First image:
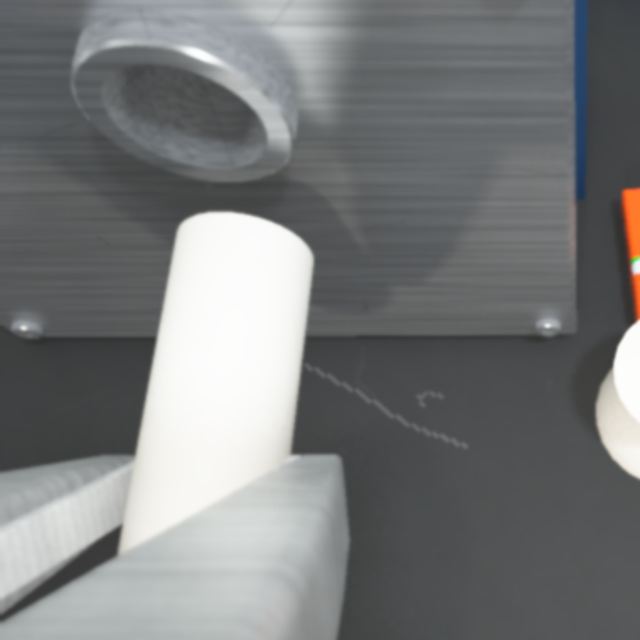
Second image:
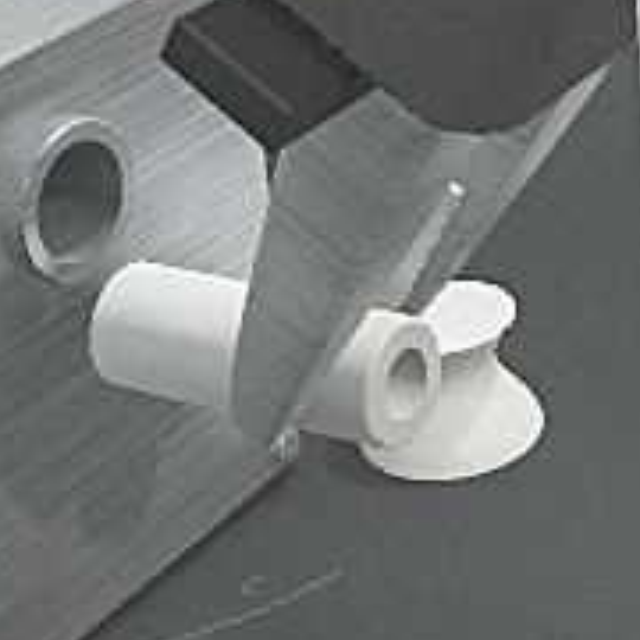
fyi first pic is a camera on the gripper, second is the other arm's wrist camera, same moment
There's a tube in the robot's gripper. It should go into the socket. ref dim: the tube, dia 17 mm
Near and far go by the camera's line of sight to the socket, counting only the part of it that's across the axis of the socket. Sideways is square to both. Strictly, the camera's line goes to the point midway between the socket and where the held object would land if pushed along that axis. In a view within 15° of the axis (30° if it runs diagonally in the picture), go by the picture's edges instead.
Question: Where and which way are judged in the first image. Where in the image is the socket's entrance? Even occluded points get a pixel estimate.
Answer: [188, 121]
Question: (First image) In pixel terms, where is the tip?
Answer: [247, 250]
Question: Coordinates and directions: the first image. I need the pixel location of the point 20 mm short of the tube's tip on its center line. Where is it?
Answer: [227, 384]
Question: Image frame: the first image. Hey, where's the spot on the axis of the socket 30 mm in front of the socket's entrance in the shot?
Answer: [146, 355]
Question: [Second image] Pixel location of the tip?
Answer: [132, 323]
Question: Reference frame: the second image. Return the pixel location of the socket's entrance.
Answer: [80, 201]
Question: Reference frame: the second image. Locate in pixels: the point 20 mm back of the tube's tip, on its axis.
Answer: [243, 347]
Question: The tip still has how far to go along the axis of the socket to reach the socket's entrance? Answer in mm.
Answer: 6.1 mm
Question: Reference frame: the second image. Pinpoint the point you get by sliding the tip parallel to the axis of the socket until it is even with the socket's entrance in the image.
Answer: [99, 315]
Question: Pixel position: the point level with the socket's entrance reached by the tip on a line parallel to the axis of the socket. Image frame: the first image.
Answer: [252, 212]
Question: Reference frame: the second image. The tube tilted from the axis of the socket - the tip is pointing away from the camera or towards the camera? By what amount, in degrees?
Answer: 1 deg away
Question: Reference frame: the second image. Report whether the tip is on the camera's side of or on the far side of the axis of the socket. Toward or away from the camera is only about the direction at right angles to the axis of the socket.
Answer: Far side
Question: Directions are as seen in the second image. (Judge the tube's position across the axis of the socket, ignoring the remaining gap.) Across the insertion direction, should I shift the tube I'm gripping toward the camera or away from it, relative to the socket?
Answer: I should shift it toward the camera.
